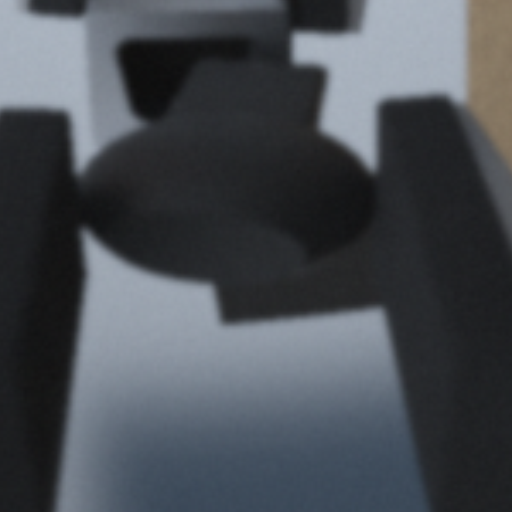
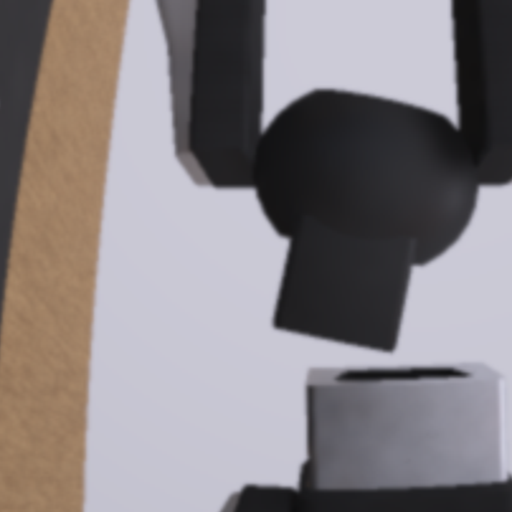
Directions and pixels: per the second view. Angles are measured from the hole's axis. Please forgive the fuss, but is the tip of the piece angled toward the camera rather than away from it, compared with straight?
Yes
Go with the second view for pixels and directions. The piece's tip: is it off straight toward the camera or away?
Toward, by 5°.
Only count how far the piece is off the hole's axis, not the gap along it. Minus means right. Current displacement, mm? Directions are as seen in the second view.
9 mm
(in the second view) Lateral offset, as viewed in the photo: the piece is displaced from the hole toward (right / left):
Left
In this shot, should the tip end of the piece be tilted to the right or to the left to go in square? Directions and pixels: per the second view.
It should be tilted to the right.
